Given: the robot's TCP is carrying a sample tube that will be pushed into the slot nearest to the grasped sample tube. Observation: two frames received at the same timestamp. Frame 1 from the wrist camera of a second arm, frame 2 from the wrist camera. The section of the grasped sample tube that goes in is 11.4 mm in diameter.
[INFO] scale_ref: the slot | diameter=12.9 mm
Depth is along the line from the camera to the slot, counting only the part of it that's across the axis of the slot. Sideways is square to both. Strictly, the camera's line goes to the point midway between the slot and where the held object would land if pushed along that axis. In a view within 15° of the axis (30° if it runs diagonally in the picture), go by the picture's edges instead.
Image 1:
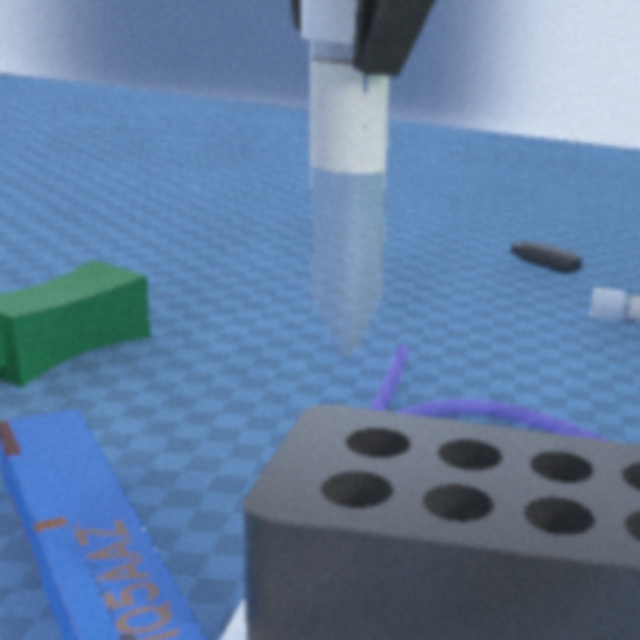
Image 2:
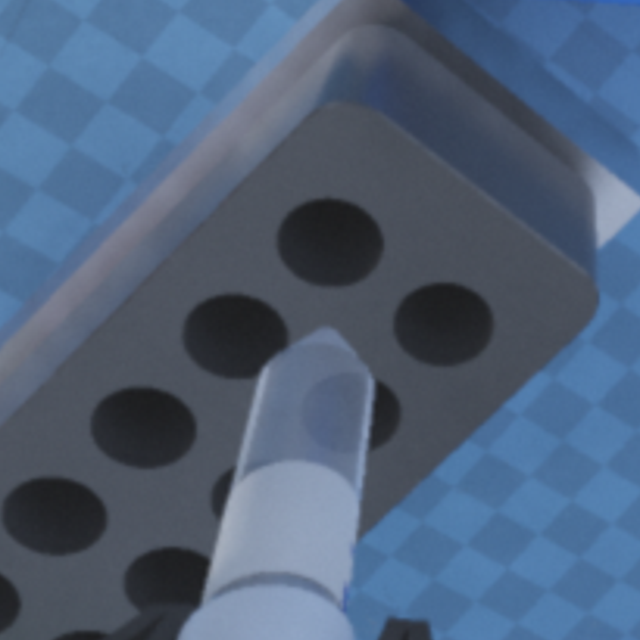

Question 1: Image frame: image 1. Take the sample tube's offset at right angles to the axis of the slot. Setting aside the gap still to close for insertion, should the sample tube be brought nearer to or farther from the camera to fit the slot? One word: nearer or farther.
nearer
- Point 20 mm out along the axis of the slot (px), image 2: (304, 324)
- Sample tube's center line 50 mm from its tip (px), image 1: (349, 34)
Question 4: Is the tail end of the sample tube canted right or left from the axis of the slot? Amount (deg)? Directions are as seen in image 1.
Left, 1.2°
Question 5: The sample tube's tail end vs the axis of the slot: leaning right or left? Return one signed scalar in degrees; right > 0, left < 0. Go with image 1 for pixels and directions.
-1.2
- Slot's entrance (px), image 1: (357, 489)
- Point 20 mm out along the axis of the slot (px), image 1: (361, 388)
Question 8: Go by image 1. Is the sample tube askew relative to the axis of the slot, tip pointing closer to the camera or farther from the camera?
Closer
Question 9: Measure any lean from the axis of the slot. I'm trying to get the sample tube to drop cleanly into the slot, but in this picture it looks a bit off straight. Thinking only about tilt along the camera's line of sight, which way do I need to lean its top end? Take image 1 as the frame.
Toward the camera
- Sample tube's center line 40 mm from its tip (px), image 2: (280, 578)
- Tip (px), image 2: (326, 338)
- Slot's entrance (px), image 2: (330, 243)
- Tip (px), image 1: (346, 352)
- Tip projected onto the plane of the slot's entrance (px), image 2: (356, 234)
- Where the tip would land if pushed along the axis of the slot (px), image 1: (342, 482)
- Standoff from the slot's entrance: 25.5 mm
